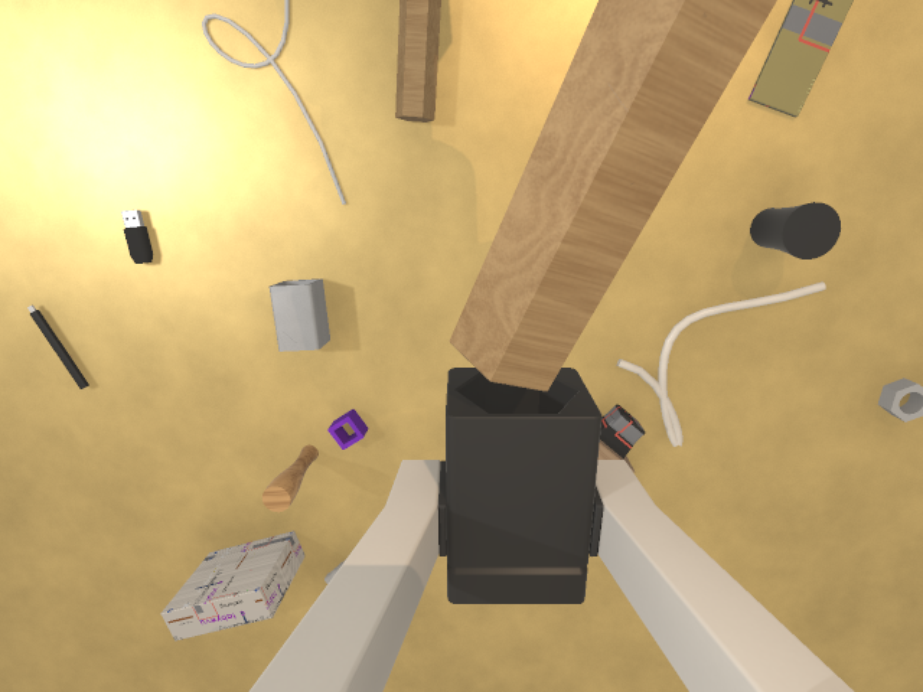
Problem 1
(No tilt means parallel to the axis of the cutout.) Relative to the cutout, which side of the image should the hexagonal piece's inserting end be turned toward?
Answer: Right
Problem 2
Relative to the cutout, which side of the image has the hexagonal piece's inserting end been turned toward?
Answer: Left
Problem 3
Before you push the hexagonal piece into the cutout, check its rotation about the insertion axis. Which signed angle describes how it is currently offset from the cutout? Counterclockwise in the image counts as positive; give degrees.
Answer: +15°
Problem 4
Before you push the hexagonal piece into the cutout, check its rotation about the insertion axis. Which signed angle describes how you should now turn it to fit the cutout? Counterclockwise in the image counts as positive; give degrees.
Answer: -15°
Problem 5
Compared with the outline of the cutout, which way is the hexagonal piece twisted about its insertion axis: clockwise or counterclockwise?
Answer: It's twisted counterclockwise.
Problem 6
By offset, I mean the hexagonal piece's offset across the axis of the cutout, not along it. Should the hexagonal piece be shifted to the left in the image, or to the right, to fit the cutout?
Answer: It should be shifted to the right.
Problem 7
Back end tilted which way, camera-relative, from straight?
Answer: Toward the camera.
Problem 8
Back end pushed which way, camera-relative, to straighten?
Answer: Away from the camera.
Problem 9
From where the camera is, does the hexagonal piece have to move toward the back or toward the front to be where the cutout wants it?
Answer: back
